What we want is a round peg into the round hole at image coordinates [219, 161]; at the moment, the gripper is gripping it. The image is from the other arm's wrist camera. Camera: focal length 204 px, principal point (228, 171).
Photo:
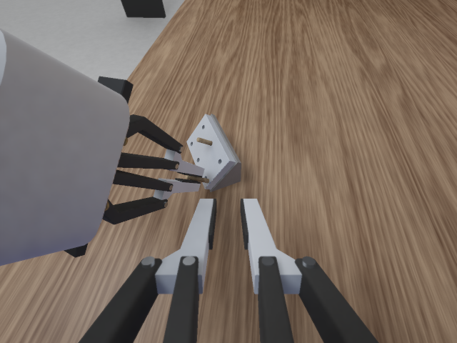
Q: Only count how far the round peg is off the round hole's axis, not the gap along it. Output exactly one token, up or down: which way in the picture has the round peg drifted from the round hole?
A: down
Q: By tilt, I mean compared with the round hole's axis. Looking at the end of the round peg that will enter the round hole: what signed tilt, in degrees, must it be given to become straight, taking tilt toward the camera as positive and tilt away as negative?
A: -11°
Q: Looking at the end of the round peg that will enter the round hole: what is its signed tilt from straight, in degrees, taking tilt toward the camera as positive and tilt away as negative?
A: 11°
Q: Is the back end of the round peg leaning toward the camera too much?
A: No
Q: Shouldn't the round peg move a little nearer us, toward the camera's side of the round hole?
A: Yes
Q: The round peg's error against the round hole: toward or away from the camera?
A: Away
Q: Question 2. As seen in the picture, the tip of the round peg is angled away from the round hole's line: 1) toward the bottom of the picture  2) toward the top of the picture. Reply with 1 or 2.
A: 1
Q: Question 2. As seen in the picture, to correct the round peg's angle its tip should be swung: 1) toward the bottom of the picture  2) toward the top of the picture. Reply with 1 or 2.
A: 2
